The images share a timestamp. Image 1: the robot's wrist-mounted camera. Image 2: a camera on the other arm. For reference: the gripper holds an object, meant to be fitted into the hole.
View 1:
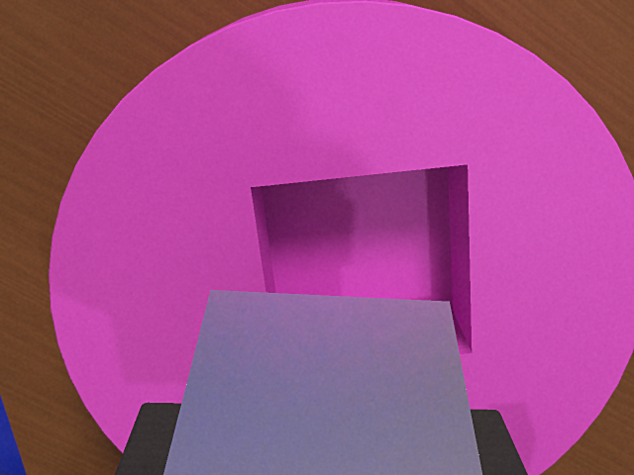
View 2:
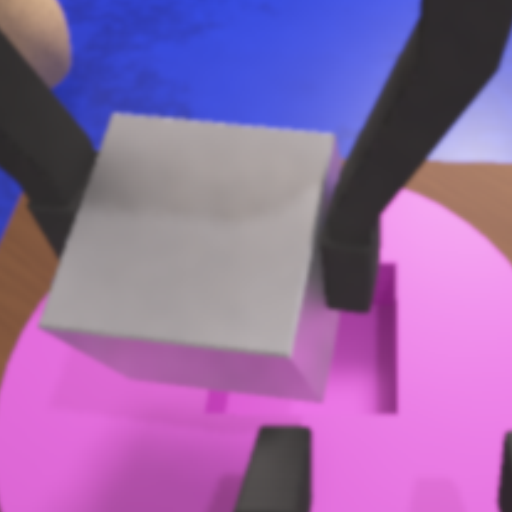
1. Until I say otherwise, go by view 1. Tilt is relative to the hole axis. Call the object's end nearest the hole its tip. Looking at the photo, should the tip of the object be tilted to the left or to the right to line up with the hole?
To the left.

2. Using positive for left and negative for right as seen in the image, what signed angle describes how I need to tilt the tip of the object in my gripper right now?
5°

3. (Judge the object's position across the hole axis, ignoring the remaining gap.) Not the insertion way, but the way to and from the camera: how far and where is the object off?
9 mm too far from the camera

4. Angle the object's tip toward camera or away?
away

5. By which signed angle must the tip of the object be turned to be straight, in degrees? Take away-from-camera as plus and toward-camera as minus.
+14°

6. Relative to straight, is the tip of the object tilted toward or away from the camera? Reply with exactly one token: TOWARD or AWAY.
TOWARD

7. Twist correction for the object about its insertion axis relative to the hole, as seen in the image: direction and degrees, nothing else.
counterclockwise 8°

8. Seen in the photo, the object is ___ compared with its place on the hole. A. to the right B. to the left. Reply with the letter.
B

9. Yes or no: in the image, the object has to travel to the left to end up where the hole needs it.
No
